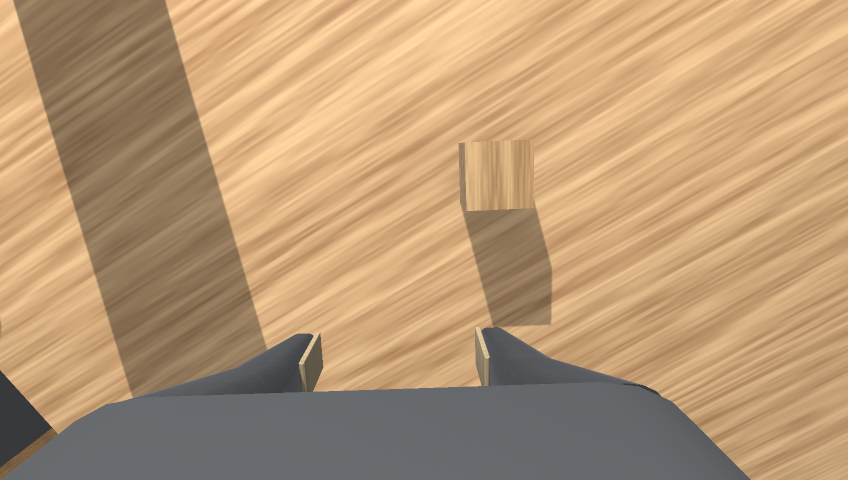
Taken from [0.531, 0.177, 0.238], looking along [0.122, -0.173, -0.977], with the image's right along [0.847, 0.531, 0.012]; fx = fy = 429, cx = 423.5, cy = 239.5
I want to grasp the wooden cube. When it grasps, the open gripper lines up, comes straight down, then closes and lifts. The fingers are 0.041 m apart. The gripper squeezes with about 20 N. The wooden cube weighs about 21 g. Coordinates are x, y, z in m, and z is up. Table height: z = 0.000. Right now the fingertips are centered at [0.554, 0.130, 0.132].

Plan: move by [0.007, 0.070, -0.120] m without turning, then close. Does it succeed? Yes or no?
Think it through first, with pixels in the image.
Open fingertips: [452, 142] and [531, 140]
Their height above the table: 0.013 m
Way in: clear.
The fingers overlap it by 0.020 m from their tips.
Width at the pads: 0.031 m
Once gripped, the pads press on it head-on.
Weight: about 21 g
Center of mass: [493, 173], 0.015 m horizontally from the middle of where it's gripped
The pads can hold that.
Answer: Yes

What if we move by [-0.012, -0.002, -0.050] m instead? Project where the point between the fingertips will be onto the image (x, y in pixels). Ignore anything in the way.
[374, 276]

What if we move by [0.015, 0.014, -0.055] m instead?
[455, 274]
